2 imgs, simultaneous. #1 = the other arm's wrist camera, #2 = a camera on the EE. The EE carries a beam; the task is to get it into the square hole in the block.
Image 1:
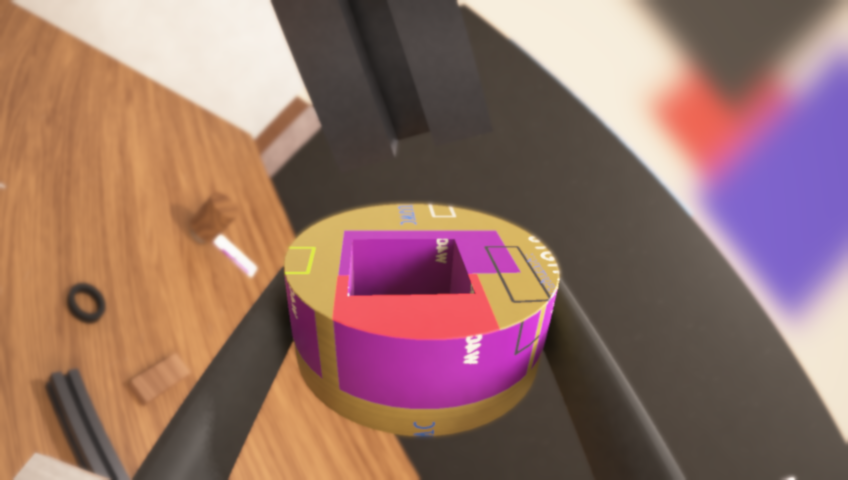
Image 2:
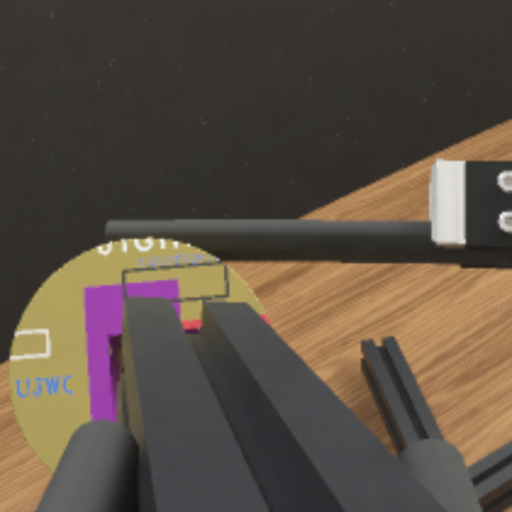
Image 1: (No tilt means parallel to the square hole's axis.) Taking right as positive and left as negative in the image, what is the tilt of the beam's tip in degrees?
20°

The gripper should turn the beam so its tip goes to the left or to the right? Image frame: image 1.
So the tip goes to the left.

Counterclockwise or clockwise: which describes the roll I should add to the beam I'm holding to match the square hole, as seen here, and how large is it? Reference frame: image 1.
Counterclockwise, 8°.

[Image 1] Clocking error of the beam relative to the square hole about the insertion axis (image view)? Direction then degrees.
CW 8 deg

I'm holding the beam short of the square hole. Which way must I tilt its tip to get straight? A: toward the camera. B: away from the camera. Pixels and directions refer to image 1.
A

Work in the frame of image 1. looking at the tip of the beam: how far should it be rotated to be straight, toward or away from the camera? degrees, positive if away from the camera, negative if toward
-9°

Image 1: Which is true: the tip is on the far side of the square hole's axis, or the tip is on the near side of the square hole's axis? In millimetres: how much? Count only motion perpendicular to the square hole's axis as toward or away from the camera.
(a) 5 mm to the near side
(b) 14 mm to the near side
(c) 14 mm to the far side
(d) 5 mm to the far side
a
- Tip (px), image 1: [417, 124]
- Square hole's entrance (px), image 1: [407, 263]
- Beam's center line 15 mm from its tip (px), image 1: [384, 26]
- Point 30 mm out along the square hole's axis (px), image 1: [414, 90]
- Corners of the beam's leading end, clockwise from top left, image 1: [362, 120], [477, 88], [493, 131], [341, 173]
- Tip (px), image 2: [182, 360]
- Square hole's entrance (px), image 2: [165, 384]
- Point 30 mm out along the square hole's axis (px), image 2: [148, 359]
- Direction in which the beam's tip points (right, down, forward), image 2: [-0.14, -0.19, 0.97]
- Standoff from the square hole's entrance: 26 mm
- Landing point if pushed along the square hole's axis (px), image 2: [192, 381]
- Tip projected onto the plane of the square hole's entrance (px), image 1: [410, 278]

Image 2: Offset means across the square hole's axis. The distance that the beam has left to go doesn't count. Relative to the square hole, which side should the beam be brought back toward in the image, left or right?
Left

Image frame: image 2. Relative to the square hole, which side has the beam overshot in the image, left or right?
Right
